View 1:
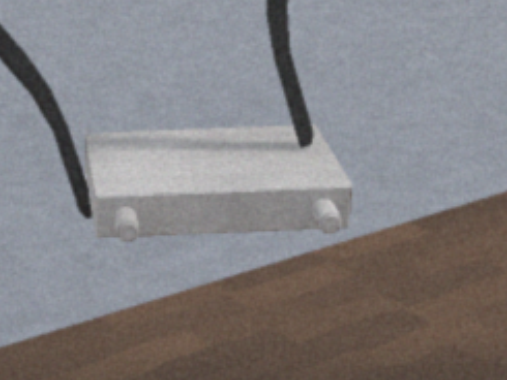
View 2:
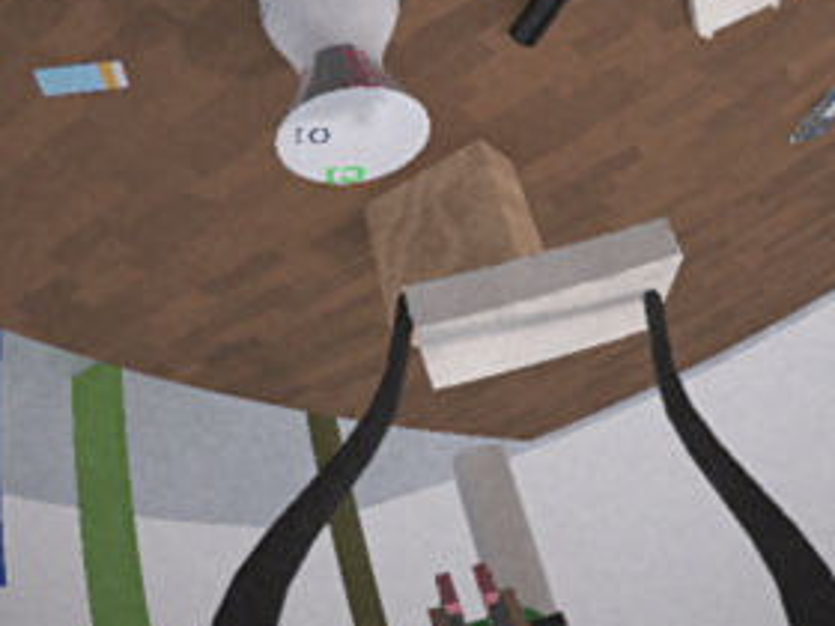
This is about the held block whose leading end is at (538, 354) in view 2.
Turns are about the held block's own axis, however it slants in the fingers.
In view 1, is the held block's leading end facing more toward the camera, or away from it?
Toward
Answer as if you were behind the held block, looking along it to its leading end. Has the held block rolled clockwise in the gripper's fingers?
No
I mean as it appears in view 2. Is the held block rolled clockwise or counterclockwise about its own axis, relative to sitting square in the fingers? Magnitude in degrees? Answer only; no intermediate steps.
Counterclockwise, 17 degrees
